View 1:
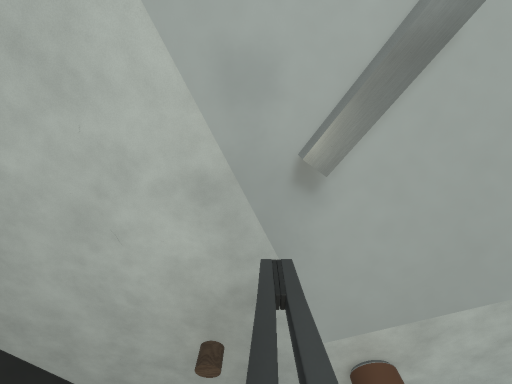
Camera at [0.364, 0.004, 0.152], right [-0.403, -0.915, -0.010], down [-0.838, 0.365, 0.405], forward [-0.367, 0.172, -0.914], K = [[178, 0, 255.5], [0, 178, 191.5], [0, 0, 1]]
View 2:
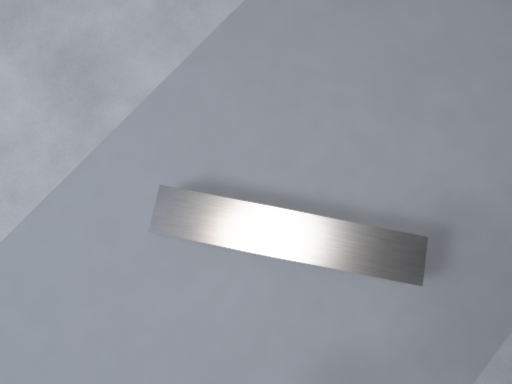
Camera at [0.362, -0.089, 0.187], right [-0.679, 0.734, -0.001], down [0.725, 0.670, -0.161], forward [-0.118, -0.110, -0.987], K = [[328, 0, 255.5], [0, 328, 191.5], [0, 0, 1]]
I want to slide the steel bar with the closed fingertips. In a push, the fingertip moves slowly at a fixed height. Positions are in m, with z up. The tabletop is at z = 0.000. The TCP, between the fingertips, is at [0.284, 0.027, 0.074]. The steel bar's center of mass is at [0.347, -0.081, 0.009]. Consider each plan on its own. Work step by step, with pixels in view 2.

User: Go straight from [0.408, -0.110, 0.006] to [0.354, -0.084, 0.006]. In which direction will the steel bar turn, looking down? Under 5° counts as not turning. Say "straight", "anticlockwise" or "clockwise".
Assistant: Center of mass: [286, 234]
Path: [167, 282] to [271, 240]
The line of the push goes through the center of mass.
The fingertip meets that side 57° from head-on, so it slides along it, and the force ends up left of the center of mass.
That turns it clockwise.
Answer: clockwise

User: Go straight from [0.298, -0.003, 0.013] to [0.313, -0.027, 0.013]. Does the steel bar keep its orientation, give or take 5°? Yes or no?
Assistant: Center of mass: [286, 234]
Path: [461, 268] to [406, 257]
The line of the push goes through the center of mass.
That leaves almost no lever to turn it.
Answer: Yes

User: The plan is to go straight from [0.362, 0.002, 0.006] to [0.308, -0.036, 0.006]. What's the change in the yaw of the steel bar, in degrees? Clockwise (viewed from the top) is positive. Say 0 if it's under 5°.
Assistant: Center of mass: [286, 234]
Path: [385, 368] to [394, 237]
Looking along the push, its line passes 0.059 m right of the center of mass.
Pushing on the right turns it counterclockwise.
Answer: -20

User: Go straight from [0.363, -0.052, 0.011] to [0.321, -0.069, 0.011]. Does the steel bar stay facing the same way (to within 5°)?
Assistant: Center of mass: [286, 234]
Path: [307, 296] to [334, 215]
Looking along the push, its line passes 0.021 m right of the center of mass.
Pushing on the right turns it counterclockwise.
Answer: No.
